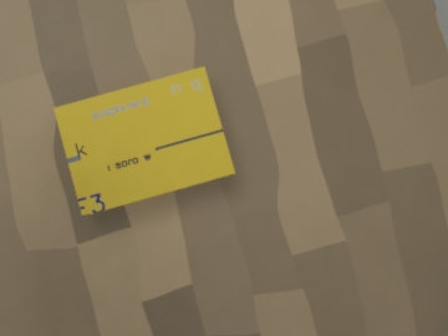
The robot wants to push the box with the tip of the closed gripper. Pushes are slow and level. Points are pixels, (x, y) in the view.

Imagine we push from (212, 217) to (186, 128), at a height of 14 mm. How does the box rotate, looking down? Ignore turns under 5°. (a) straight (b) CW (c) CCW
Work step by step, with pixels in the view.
In the view, it goes mostly up.
The center of mass is at (145, 142).
The push's line passes right of the center of mass.
Pushing up, right of the center of mass, turns it counterclockwise.
Answer: c
